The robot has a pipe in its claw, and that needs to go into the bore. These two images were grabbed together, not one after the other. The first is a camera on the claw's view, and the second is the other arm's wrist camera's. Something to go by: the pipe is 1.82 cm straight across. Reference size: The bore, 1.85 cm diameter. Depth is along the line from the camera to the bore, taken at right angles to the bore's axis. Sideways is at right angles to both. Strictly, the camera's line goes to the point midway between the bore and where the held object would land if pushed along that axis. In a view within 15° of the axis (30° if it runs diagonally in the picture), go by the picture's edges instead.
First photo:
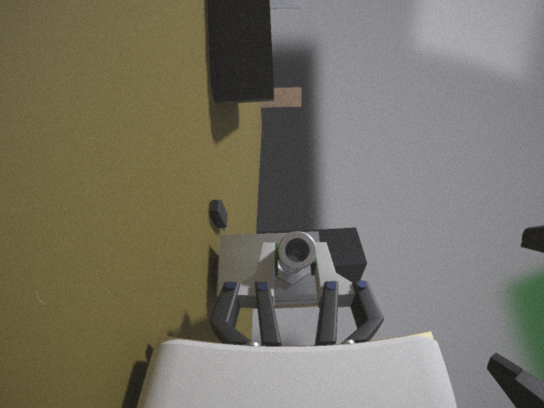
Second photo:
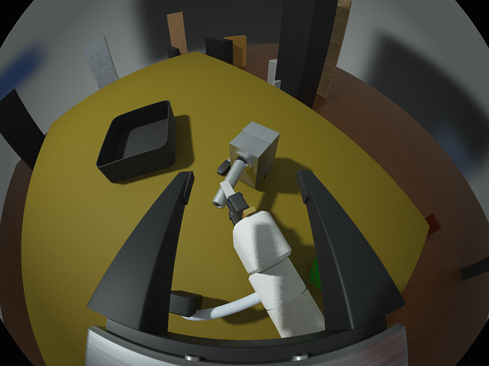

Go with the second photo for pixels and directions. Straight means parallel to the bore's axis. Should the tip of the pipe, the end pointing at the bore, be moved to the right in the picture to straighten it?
Yes
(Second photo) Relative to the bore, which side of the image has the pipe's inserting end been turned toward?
Left
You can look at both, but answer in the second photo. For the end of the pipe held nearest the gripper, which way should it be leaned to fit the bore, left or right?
left
